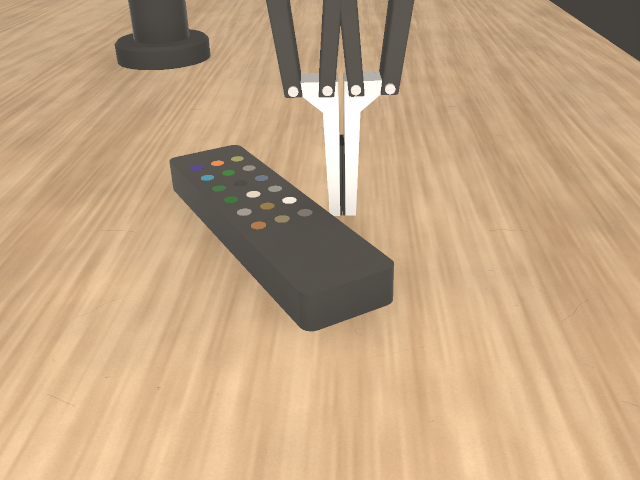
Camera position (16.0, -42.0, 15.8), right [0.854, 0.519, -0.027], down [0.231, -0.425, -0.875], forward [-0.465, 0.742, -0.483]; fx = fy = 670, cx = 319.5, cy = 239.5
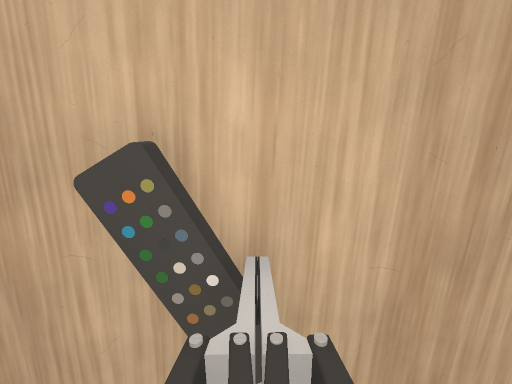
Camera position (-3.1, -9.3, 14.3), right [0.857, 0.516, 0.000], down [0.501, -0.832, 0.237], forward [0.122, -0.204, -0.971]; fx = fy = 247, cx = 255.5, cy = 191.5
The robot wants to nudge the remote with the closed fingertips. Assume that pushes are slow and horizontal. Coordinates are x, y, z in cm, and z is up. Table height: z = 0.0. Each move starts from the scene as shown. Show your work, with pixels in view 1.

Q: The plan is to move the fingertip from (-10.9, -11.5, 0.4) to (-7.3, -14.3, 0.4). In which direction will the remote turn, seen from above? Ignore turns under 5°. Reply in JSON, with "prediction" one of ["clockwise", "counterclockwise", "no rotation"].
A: Center of mass: (264, 219)
Path: (214, 149) to (232, 176)
The line of the push goes through the center of mass.
That leaves almost no lever to turn it.
Answer: {"prediction": "no rotation"}

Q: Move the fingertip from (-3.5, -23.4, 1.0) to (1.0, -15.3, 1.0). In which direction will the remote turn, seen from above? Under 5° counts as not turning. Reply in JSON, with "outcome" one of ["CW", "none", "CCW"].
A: Center of mass: (264, 219)
Path: (173, 252) to (349, 203)
Looking along the push, its line passes 0.9 cm right of the center of mass.
Pushing on the right turns it counterclockwise.
Answer: {"outcome": "CCW"}
